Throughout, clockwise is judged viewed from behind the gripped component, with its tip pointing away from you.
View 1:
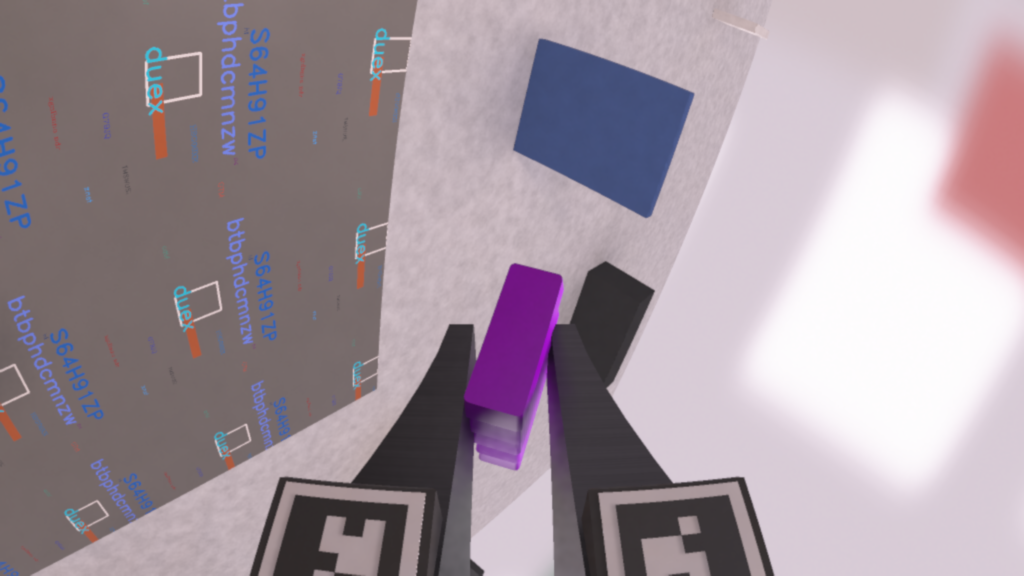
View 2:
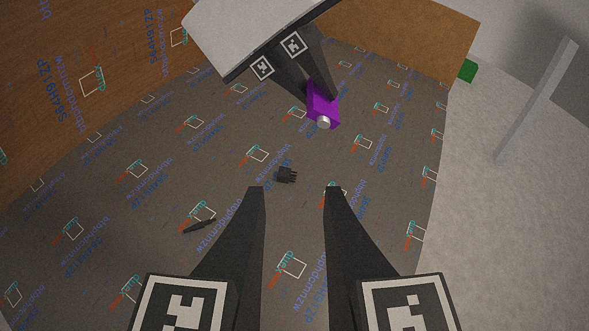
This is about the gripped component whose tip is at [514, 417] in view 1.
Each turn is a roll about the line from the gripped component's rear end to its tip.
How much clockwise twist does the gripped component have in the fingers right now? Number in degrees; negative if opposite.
17

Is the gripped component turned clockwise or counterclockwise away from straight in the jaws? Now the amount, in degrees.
17° clockwise

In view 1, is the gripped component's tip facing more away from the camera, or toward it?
Away
